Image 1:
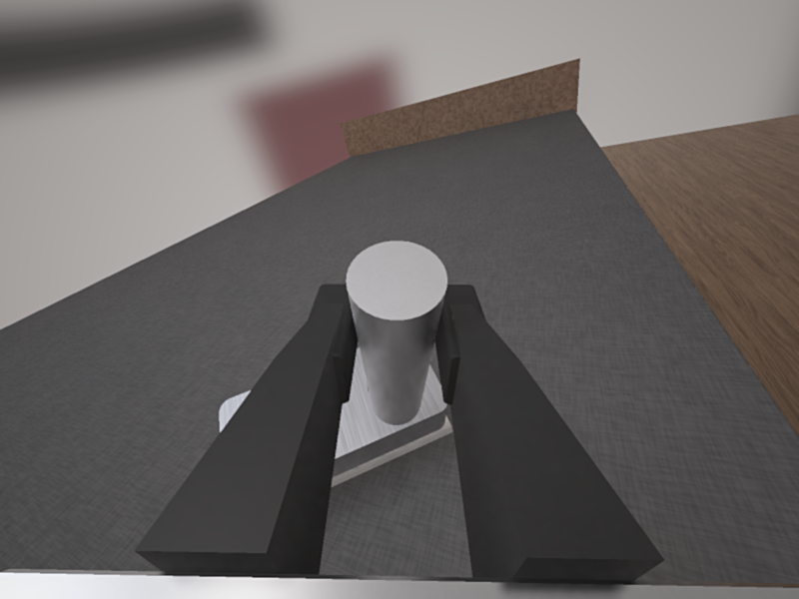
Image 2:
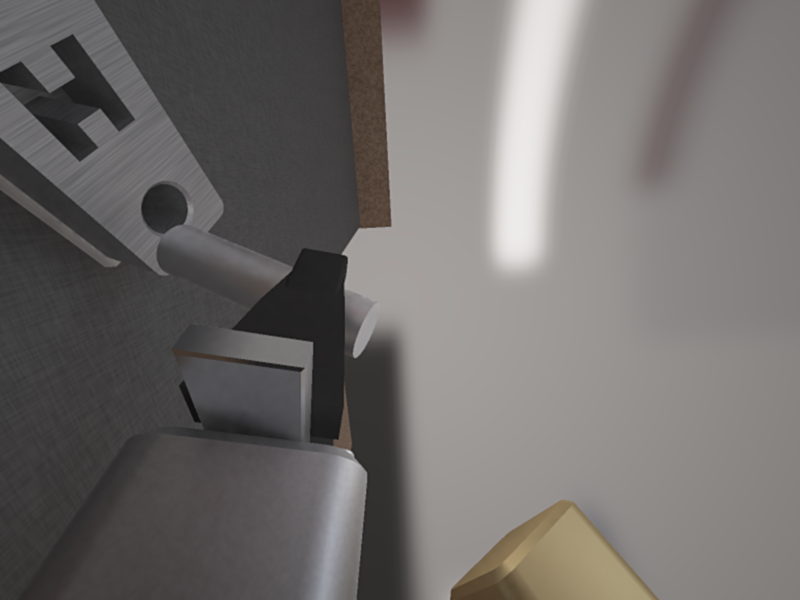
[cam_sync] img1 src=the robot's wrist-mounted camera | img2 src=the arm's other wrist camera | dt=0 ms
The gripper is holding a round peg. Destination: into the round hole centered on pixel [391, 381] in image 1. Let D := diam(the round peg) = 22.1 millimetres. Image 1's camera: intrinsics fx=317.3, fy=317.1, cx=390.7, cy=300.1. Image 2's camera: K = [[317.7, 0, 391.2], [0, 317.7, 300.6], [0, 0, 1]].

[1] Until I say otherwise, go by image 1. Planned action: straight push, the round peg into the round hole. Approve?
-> Not yet. Swing the round peg's back end 4° to the left and 3° away from the viewer, pivoting on its tip. Move the round peg 19 mm away from the viewer. Then push it straight in.
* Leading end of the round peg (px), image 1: (396, 399)
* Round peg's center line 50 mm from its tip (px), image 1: (396, 349)
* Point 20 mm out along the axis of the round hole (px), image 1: (386, 365)
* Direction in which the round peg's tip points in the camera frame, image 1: [0.01, 0.57, 0.82]
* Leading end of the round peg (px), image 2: (181, 250)
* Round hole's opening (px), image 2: (169, 210)
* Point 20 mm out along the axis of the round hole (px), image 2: (204, 220)
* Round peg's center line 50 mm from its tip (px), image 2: (284, 294)
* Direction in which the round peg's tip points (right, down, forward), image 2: [-0.91, -0.37, 0.18]
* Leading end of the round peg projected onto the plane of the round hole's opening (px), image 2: (136, 236)
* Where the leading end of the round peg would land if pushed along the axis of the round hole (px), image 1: (400, 416)
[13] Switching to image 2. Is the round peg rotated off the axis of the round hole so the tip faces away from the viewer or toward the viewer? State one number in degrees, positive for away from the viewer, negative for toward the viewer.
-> -1
